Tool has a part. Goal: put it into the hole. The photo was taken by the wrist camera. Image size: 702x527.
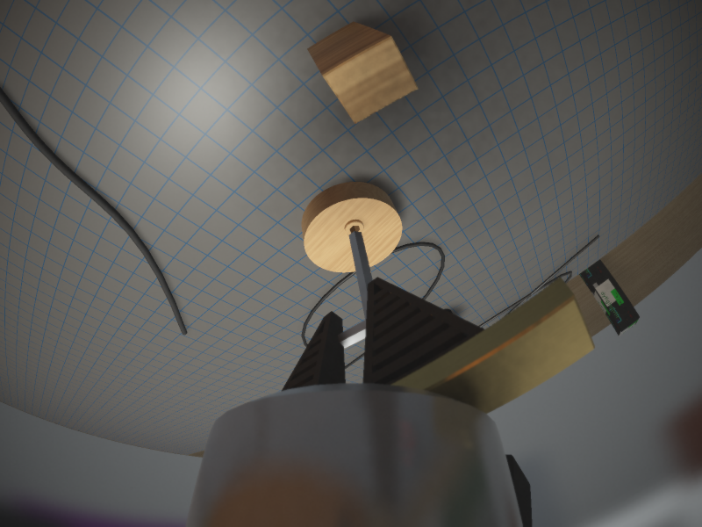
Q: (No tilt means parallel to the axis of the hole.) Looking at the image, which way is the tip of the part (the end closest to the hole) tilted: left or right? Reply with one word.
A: right
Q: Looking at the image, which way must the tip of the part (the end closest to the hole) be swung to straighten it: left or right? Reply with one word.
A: left
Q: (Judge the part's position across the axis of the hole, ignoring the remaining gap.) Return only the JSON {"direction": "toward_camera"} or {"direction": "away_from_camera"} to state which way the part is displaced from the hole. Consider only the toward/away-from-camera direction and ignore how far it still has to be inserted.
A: {"direction": "toward_camera"}
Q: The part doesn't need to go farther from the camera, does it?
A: Yes, it does.
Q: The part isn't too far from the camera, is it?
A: No, it isn't.
